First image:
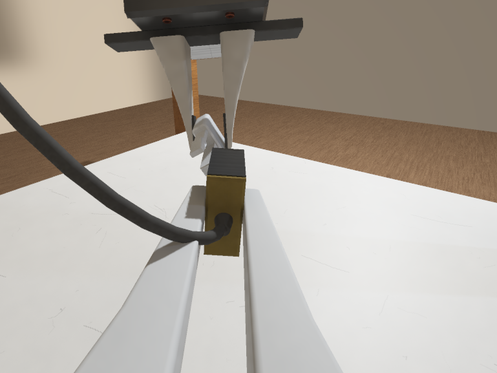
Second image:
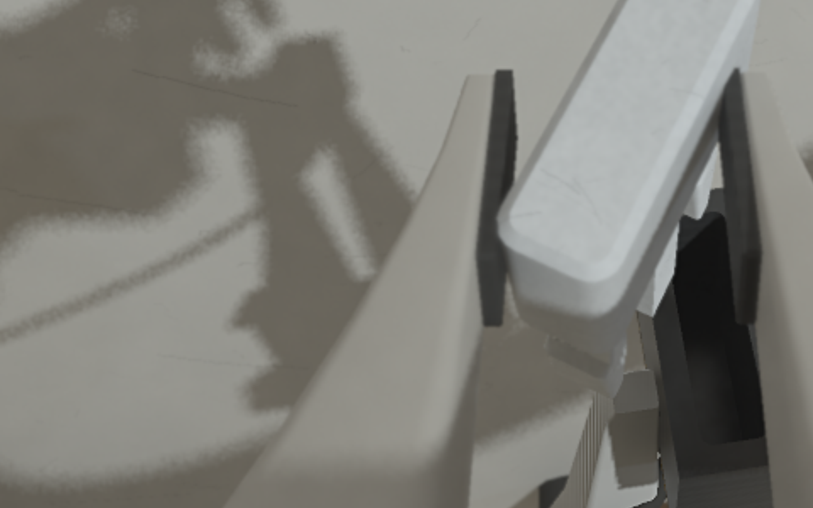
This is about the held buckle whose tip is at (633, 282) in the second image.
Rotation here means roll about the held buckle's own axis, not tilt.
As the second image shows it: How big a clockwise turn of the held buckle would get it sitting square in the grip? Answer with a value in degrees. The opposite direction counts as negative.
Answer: -26
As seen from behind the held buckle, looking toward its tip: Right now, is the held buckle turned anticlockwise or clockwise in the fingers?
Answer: Clockwise
